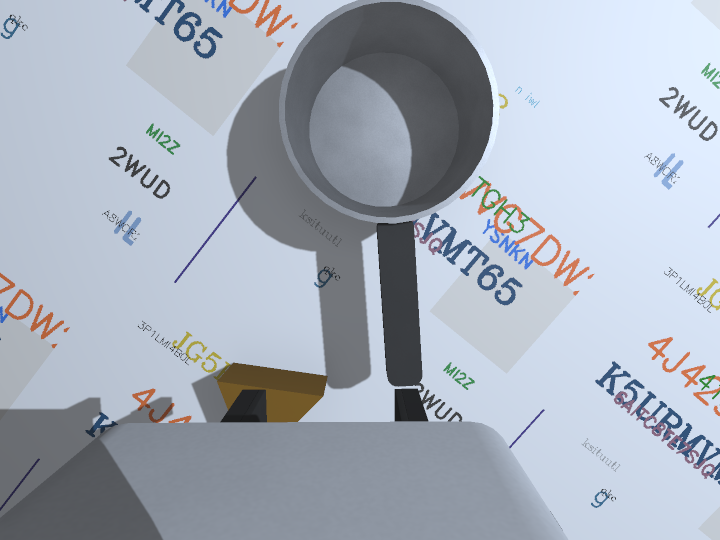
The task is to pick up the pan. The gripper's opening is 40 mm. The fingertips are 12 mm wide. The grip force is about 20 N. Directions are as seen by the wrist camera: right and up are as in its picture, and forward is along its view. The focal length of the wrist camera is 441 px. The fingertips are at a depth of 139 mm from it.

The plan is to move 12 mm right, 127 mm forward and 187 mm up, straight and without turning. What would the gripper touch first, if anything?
The pan
